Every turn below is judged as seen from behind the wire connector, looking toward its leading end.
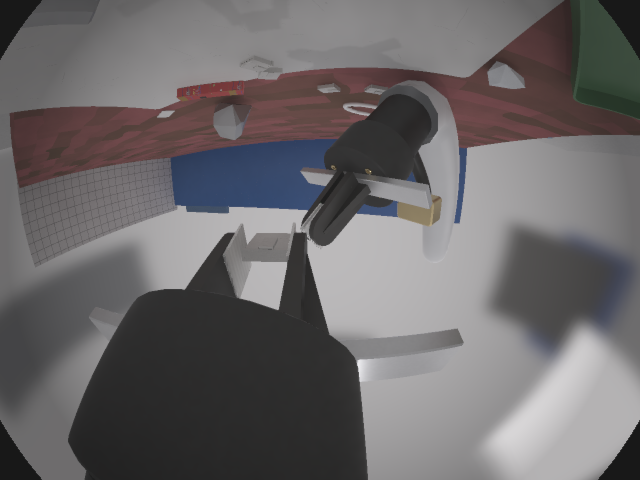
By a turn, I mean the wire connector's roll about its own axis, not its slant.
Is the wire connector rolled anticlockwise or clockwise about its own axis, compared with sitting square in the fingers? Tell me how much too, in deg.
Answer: 0°
